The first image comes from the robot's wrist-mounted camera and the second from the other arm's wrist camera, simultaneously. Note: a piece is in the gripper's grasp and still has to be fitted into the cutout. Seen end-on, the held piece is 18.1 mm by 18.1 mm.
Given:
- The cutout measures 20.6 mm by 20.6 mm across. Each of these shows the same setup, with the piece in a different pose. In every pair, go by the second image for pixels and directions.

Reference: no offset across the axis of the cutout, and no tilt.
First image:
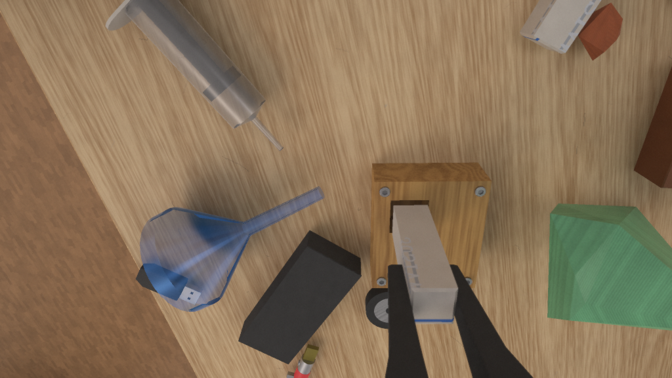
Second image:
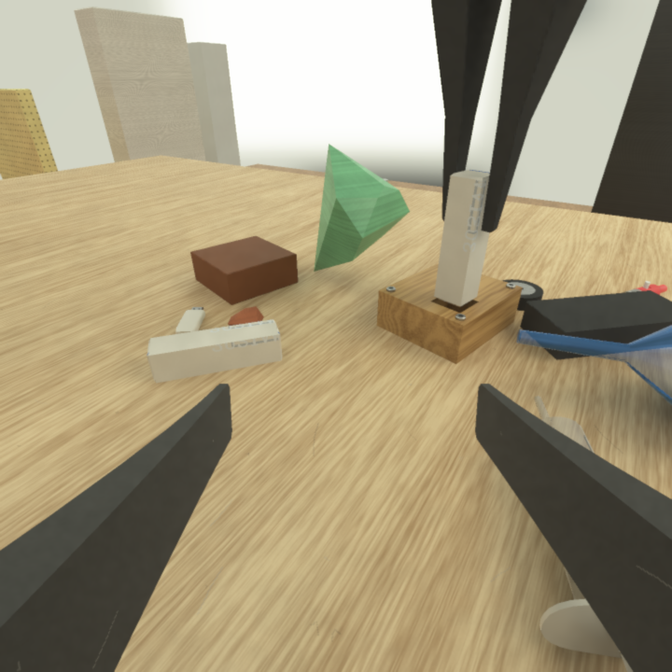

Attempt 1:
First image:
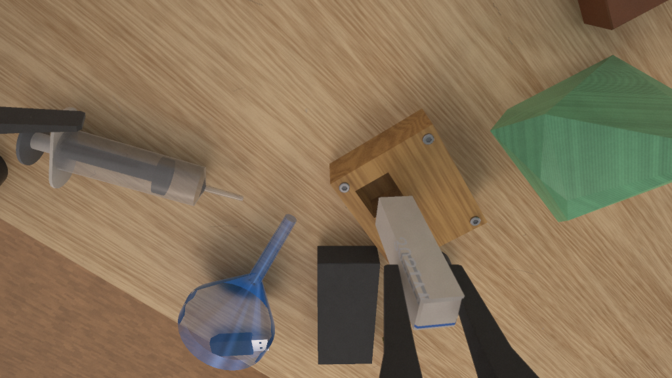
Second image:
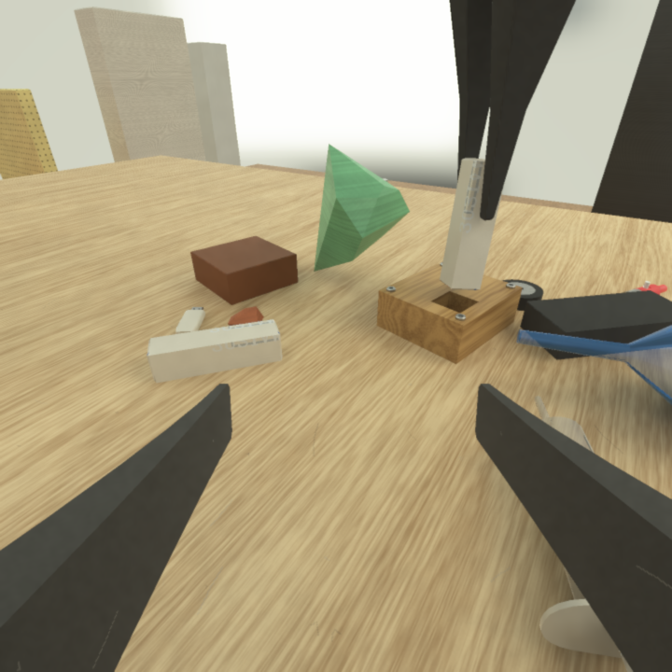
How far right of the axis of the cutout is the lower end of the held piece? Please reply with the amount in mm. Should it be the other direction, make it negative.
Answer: 0.9

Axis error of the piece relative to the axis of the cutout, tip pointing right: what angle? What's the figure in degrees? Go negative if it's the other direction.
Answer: -2.0

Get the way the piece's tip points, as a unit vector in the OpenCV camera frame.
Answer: [-0.08, 0.91, 0.40]
